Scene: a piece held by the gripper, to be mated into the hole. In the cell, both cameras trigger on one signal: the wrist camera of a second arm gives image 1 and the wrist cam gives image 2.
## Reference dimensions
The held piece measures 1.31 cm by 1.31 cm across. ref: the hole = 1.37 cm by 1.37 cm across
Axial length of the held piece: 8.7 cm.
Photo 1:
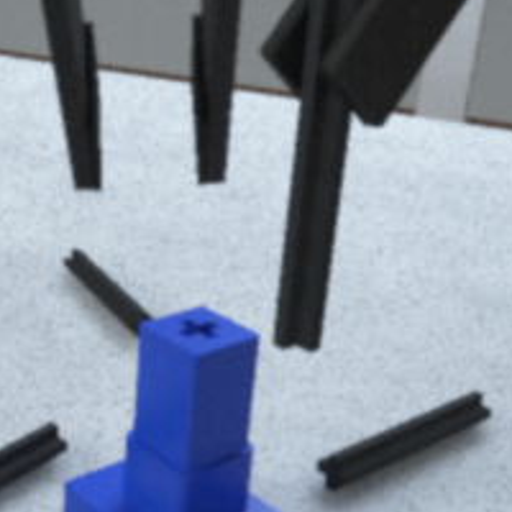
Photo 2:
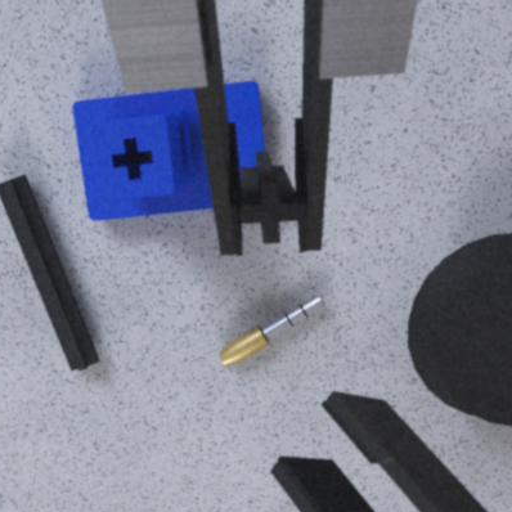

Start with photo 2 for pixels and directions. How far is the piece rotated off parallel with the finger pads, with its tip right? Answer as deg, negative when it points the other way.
-1

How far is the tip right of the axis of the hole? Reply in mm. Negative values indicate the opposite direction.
43.6

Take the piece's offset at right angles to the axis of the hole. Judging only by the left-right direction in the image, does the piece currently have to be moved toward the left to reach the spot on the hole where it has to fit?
Yes

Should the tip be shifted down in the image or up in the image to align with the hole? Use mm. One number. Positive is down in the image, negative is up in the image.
-2.9

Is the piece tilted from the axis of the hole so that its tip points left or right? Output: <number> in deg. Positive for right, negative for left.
-1

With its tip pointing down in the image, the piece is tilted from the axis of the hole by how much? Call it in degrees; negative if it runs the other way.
-1
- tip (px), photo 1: (296, 341)
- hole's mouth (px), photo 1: (199, 329)
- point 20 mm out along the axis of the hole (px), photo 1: (205, 266)
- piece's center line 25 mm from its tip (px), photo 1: (307, 250)
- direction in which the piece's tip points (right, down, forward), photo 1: [-0.02, 0.91, 0.42]
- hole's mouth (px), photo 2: (132, 159)
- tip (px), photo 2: (262, 172)
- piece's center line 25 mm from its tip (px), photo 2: (264, 181)
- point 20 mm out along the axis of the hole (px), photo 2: (123, 163)
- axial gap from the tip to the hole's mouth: 15.2 mm
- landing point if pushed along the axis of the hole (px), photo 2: (262, 168)
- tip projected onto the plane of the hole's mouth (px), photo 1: (289, 393)
